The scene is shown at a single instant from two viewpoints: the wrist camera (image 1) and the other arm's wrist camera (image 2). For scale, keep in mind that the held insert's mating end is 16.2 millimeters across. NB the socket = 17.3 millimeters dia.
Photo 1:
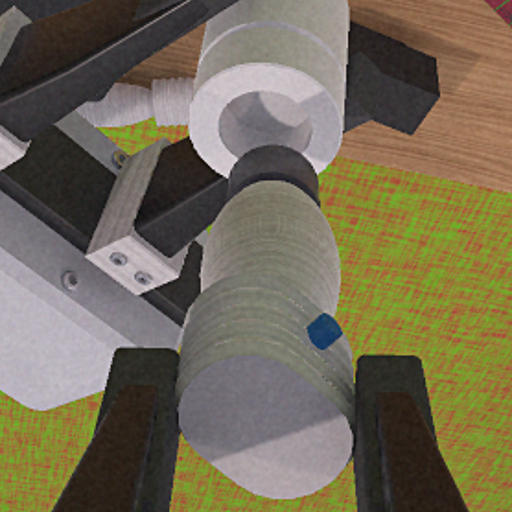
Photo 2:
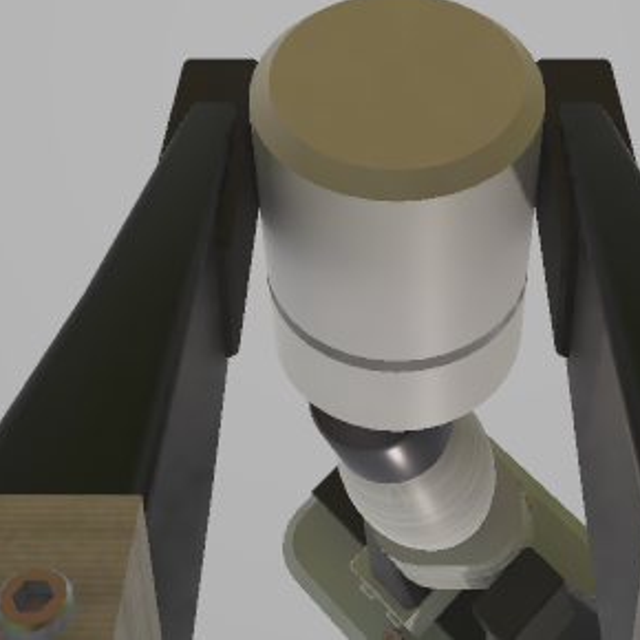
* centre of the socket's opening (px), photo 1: x=264, y=129
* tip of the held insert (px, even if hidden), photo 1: x=273, y=186
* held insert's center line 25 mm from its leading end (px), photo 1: x=271, y=248
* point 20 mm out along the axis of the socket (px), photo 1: x=255, y=202
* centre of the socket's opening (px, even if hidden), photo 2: x=397, y=324
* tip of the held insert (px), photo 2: x=370, y=387
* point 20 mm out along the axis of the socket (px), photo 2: x=397, y=420
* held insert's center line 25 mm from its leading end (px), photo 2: x=407, y=447
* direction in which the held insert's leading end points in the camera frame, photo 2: [-0.19, -0.52, -0.83]
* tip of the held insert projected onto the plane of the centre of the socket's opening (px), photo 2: x=369, y=321
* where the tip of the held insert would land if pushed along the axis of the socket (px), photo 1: x=278, y=139
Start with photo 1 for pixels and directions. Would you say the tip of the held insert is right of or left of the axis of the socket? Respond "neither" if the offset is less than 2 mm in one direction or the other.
right
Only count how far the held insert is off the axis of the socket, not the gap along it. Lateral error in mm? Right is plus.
2.7 mm
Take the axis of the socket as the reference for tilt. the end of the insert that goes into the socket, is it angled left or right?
left
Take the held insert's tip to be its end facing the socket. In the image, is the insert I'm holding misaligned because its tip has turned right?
No
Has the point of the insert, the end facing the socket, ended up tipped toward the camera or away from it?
Away from it
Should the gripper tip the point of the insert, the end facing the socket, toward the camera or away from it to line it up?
Toward the camera
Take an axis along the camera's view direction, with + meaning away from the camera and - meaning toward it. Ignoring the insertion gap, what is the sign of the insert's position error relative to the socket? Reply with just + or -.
+
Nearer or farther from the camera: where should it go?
nearer
